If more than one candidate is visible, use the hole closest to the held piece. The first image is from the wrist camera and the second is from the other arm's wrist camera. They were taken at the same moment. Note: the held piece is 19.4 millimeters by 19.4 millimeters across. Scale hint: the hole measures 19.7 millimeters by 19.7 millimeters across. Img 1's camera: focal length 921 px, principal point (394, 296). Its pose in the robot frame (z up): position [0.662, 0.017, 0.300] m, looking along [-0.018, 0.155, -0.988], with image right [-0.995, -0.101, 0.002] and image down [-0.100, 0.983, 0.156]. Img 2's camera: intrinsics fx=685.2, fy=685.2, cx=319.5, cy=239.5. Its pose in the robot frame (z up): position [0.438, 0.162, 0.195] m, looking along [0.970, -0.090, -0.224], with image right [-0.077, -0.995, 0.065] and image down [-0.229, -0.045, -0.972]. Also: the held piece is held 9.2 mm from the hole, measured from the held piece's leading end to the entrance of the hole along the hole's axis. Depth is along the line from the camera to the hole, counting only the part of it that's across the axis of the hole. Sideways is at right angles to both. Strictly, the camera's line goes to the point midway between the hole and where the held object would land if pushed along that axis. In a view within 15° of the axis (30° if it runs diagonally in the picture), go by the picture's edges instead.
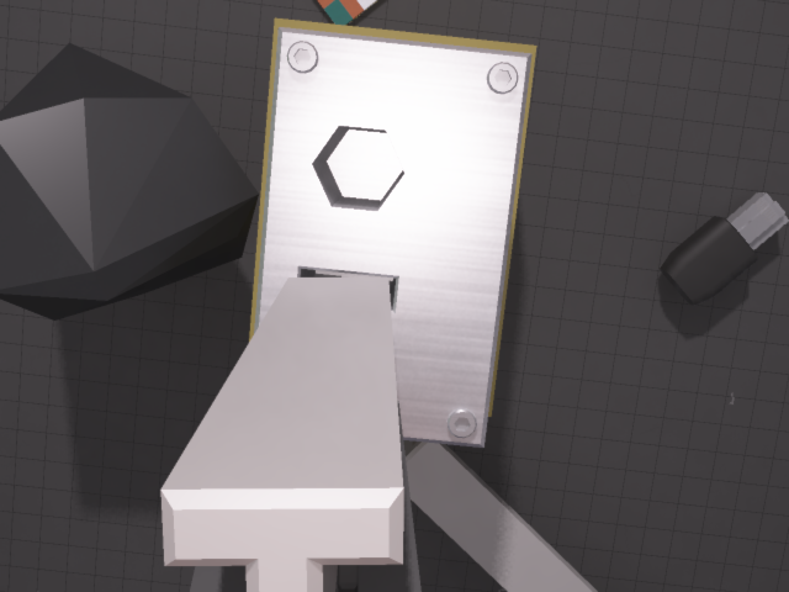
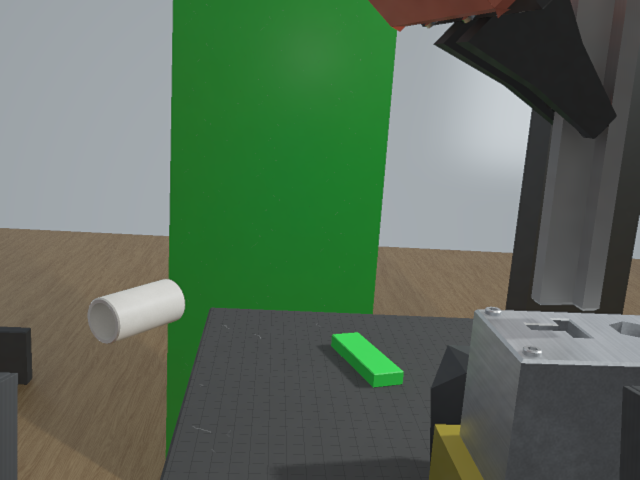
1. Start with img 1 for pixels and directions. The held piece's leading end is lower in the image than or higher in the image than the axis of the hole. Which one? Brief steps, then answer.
Tip at (339, 325), hole at (344, 320)
Gap along the axis ≈ 9.2 mm
Pushed straight in, it lands at (341, 316)
Its miss has a component of 3.7 px toward the top of the picture
Scale that way ≈ 4.77 px/mm
Offset = 3.7 / 4.77 = 0.8 mm
=> higher

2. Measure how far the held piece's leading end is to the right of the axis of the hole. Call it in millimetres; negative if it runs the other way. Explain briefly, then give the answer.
Tip at (339, 325), hole at (344, 320)
Gap along the axis ≈ 9.2 mm
Pushed straight in, it lands at (341, 316)
Its miss has a component of 2.1 px to the left
Scale that way ≈ 4.84 px/mm
Offset = 2.1 / 4.84 = 0.4 mm
=> -0.4

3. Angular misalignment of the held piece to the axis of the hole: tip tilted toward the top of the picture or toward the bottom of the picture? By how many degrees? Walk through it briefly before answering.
Tip at (339, 325)
50 mm back along its center line: (324, 398)
If it were straight, that would be at (319, 391)
The difference has a component of 7.8 px toward the bottom of the picture
At about 6.79 px/mm, that's 7.8 / 6.79 = 1.1 mm
Its rear end leans asin(1.1 / 50) = 1° that way, so its tip points toward the top of the picture
=> 1° up

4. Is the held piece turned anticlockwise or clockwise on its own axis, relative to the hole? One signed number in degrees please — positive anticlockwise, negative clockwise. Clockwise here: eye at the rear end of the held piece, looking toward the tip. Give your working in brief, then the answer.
Across its tip, its midline runs from (296, 325) to (382, 325)
Matched to the hole, that would run from (296, 321) to (382, 329)
So it's rolled about 6° anticlockwise
=> 6

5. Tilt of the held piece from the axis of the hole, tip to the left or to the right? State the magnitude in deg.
1° left
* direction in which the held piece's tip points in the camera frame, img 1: [-0.02, -0.18, 0.98]
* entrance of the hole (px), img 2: (554, 327)
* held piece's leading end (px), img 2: (559, 302)
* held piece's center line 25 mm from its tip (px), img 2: (568, 236)
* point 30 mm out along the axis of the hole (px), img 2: (566, 248)
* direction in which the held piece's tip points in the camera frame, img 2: [-0.04, 0.97, 0.24]
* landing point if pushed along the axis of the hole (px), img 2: (556, 326)
